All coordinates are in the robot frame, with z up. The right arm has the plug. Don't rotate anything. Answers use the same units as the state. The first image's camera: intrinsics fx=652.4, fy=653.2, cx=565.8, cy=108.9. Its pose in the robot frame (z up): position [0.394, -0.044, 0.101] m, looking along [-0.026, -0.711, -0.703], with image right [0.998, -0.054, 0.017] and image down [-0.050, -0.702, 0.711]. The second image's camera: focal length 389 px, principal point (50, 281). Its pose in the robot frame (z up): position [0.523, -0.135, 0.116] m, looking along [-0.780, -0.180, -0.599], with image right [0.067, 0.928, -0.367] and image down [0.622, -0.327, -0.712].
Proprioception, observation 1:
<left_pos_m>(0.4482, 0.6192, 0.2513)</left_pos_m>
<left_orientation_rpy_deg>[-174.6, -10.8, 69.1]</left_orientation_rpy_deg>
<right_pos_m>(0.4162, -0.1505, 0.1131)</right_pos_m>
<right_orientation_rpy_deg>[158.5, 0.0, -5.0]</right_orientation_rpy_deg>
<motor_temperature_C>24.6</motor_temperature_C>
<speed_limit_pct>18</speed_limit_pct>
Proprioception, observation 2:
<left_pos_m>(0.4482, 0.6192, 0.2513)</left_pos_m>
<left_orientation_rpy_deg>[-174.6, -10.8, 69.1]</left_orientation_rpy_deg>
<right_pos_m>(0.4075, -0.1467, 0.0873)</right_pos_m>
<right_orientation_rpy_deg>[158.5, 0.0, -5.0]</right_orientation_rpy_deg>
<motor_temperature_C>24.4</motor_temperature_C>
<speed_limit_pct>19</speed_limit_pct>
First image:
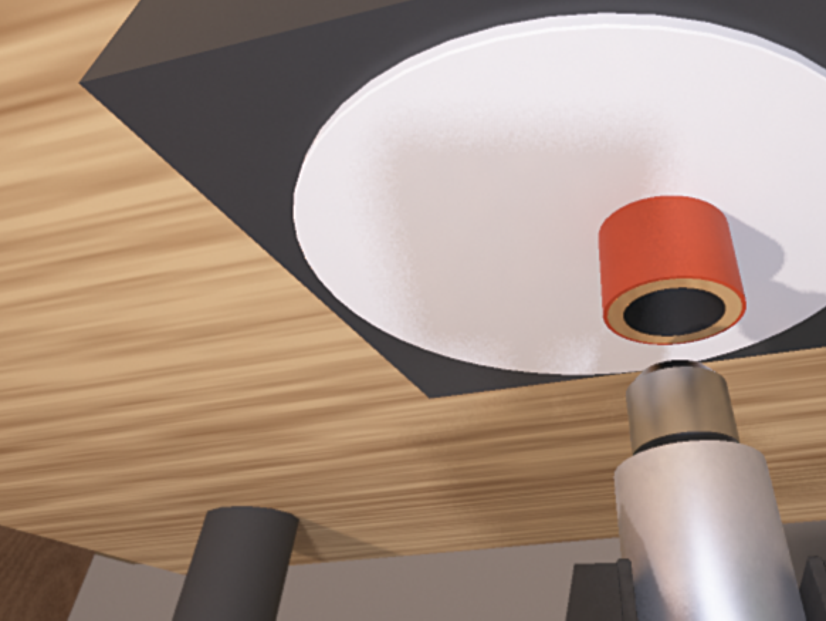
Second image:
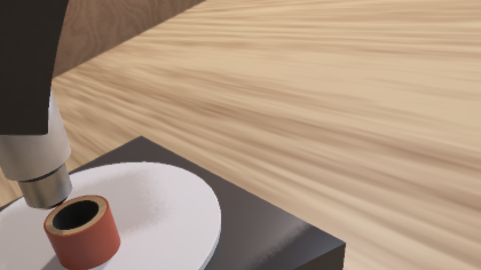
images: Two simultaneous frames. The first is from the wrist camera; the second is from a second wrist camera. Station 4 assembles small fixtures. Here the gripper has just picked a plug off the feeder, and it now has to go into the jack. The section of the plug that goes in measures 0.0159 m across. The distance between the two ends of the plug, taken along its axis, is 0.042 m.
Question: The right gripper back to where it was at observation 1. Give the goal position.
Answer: (0.4162, -0.1505, 0.1131)
